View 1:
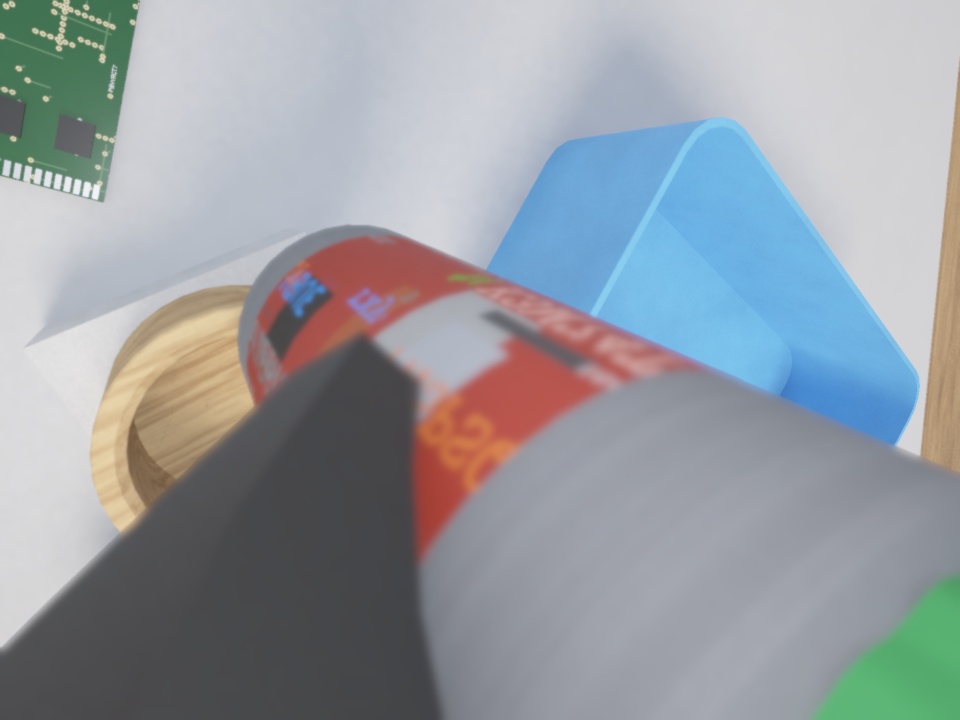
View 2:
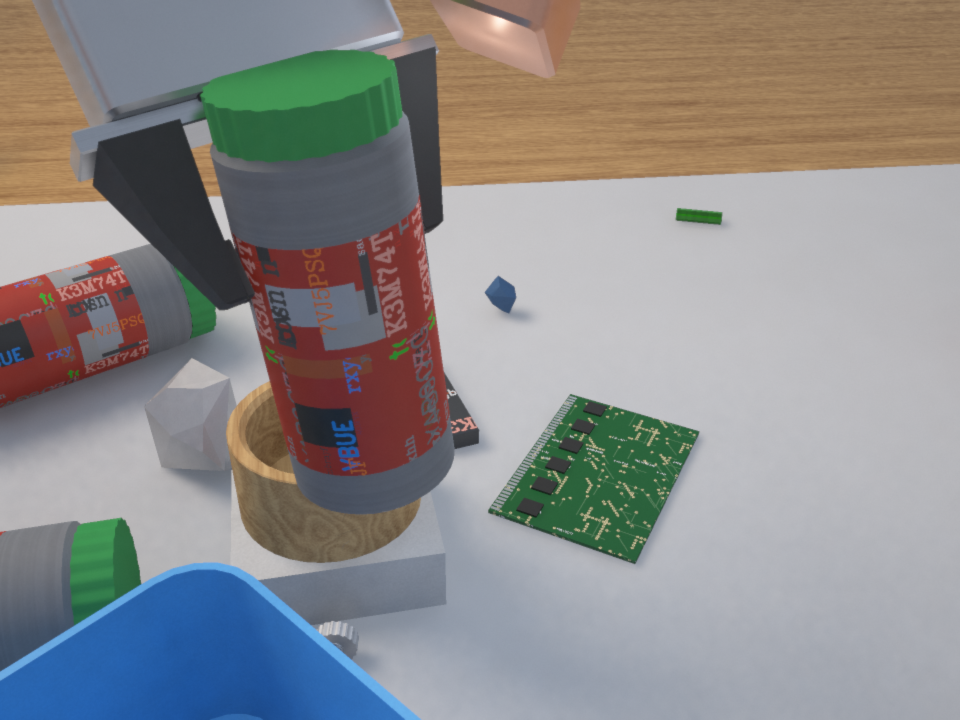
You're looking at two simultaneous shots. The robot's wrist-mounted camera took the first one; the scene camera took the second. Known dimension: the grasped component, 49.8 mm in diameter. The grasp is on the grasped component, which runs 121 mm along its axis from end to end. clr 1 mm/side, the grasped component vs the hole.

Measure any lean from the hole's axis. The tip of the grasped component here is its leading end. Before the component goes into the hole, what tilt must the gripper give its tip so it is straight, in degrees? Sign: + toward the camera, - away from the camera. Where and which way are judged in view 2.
-2.1°
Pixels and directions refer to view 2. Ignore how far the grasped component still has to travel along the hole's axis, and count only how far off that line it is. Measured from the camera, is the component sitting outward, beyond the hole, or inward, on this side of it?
Inward
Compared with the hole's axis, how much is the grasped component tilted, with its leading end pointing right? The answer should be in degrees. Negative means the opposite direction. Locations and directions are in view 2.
+5.5
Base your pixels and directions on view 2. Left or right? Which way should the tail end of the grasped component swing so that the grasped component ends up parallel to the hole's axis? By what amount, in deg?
5.5° right
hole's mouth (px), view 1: (262, 446)
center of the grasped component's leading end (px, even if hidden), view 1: (355, 334)
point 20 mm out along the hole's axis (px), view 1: (278, 485)
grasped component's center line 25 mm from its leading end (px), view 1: (393, 374)
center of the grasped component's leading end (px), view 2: (375, 464)
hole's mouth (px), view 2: (323, 420)
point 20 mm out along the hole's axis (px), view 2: (318, 371)
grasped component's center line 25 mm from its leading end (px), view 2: (363, 399)
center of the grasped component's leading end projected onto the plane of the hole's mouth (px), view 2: (376, 470)
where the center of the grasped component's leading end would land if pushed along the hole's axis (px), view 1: (351, 332)
